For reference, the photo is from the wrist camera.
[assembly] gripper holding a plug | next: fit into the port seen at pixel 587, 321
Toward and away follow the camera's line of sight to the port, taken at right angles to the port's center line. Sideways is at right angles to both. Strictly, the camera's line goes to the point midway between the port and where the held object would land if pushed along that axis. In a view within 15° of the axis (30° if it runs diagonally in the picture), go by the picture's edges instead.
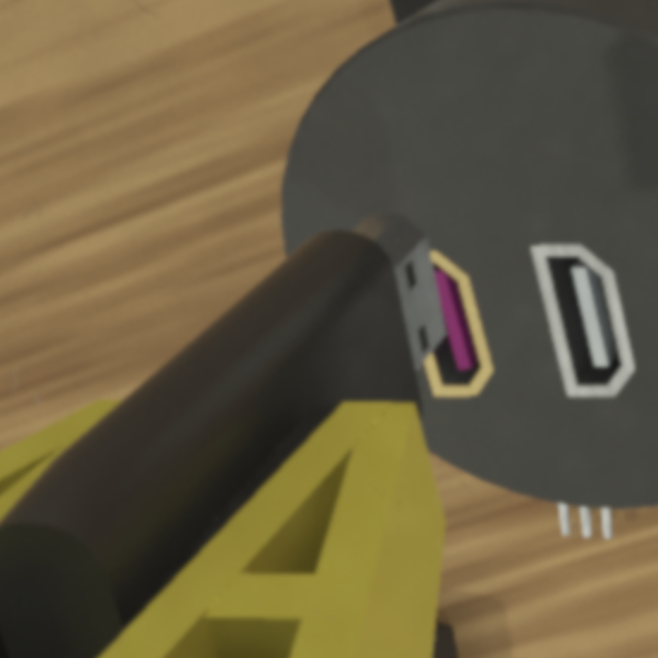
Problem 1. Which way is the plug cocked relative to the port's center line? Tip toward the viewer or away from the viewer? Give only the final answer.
away

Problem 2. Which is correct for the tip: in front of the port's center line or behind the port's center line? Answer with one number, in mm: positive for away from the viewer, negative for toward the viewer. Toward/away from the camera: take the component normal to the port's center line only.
-0.4

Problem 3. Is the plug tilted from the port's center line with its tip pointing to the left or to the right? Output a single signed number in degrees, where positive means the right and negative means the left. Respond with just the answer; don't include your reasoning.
-3

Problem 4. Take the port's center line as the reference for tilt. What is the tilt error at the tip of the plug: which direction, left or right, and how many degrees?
Left, 3°

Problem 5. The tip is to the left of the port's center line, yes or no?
yes

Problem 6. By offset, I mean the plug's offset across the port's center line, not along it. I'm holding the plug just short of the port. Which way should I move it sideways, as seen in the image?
Right.
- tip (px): [412, 284]
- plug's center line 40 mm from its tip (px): [133, 582]
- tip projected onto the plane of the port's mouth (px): [472, 228]
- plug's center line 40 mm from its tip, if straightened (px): [81, 592]
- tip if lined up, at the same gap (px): [537, 384]
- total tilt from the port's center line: 5°
